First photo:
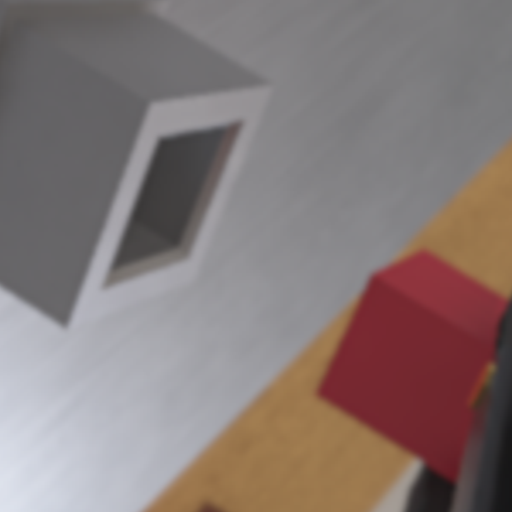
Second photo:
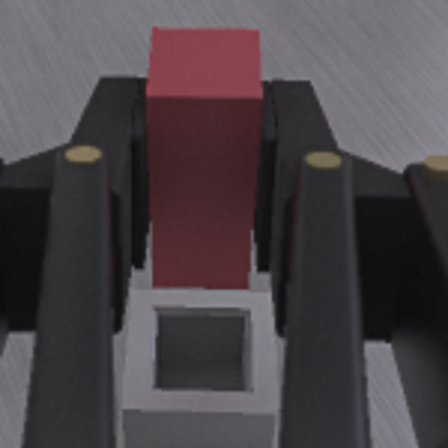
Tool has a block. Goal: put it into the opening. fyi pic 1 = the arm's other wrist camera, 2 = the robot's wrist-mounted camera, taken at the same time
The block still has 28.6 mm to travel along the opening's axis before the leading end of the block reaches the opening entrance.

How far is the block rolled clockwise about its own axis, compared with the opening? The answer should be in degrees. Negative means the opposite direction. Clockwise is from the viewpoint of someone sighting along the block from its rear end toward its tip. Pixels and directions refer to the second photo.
0
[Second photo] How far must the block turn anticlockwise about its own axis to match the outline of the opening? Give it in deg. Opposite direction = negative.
0
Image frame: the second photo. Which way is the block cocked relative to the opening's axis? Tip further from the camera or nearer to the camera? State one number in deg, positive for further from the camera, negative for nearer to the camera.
0
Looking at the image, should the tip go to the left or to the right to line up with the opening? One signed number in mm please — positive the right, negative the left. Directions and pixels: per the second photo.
0
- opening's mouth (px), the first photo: [174, 202]
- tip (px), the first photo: [370, 319]
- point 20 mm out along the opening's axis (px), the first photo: [309, 285]
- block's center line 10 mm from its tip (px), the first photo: [439, 361]
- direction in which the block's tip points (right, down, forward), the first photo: [-0.85, -0.52, 0.09]
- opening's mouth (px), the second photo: [200, 348]
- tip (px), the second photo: [201, 253]
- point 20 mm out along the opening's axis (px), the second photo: [202, 284]
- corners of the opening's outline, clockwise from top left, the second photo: [157, 310], [245, 313], [246, 387], [152, 385]
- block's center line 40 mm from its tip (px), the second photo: [204, 81]
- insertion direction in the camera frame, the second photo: [0.00, 0.71, 0.70]
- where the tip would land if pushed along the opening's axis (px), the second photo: [199, 346]
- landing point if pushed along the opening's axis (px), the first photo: [177, 199]
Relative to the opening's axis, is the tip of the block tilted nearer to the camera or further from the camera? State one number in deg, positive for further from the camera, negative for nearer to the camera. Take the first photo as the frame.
0
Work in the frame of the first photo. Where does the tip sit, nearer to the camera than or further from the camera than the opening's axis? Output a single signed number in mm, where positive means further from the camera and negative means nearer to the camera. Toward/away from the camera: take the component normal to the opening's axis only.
0
